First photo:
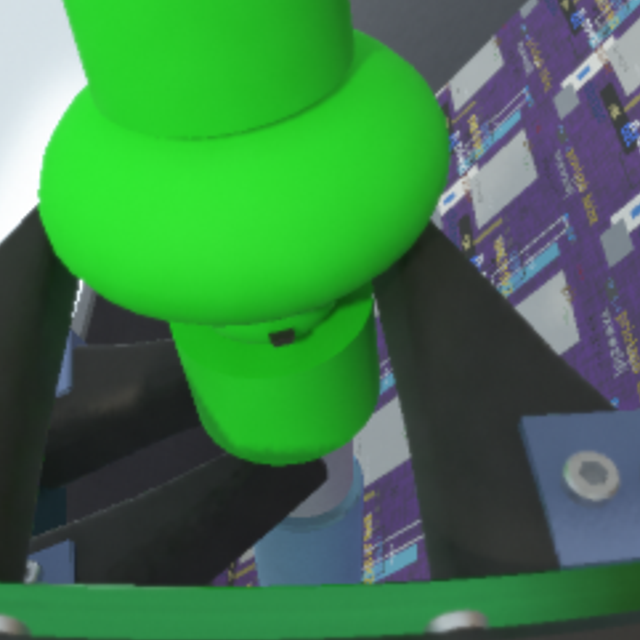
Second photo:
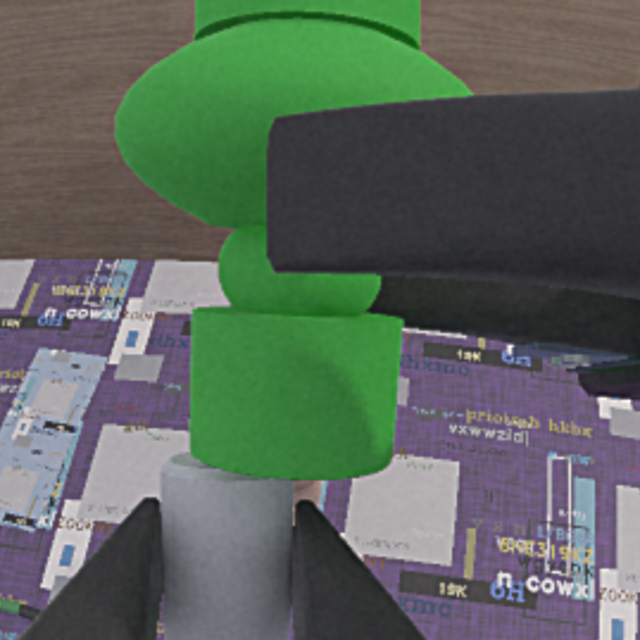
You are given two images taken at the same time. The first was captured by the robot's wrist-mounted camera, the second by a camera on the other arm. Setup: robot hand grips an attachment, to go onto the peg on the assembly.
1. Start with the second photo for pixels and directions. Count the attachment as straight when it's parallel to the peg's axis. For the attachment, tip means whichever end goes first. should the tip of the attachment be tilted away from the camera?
no
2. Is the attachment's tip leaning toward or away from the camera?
It's leaning away from the camera.
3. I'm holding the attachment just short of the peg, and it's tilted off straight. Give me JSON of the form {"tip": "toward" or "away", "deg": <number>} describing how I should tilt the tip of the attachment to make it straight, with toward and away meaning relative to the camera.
{"tip": "toward", "deg": 4.0}
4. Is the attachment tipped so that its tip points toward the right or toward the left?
Its tip points toward the left.
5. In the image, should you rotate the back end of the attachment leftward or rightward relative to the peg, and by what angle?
Leftward, 1.6°
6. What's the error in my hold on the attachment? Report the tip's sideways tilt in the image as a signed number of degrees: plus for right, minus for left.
-1.6°
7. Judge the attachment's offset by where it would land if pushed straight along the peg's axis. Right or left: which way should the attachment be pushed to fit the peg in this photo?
It should be pushed to the left.
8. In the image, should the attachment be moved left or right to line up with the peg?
Left
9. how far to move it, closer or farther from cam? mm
farther, 2 mm
